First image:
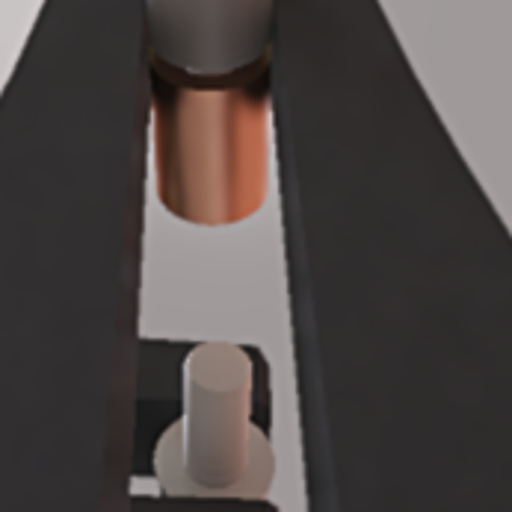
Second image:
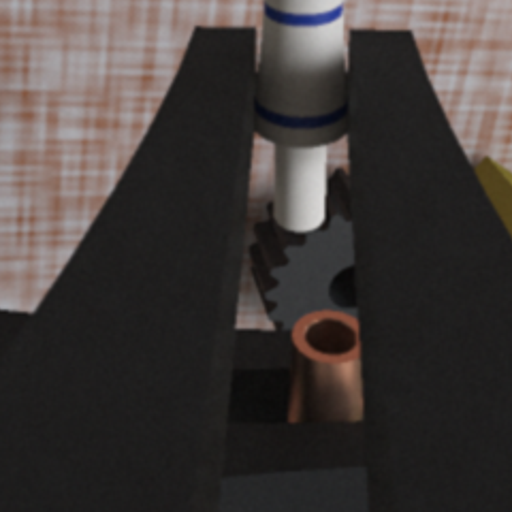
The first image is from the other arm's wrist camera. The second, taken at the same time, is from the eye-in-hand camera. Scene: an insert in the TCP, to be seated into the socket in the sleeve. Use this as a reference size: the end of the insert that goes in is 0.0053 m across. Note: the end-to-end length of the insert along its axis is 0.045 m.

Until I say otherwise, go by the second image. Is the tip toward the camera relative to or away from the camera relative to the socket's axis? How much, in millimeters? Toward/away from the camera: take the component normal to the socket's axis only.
0 mm
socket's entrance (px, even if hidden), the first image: [212, 184]
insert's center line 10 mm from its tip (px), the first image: [215, 447]
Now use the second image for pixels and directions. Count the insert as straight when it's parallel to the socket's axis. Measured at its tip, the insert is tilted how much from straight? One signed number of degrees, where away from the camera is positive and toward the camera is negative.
+2°
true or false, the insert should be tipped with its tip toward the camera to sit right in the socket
true
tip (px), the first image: [218, 365]
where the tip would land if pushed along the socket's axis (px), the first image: [216, 226]
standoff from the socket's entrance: 15 mm
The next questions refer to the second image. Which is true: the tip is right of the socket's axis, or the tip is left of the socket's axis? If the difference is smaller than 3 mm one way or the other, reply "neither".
left
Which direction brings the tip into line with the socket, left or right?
right
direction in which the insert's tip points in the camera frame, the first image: [0.00, -0.86, -0.51]
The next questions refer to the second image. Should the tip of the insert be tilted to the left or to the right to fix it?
The tip should be tilted to the left.
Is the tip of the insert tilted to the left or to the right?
The tip is tilted to the right.
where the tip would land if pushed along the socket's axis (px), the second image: [292, 332]
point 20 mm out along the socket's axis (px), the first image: [215, 359]
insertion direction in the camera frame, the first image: [-0.04, -0.84, -0.54]
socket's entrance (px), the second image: [330, 336]
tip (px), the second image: [299, 216]
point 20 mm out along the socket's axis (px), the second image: [342, 183]
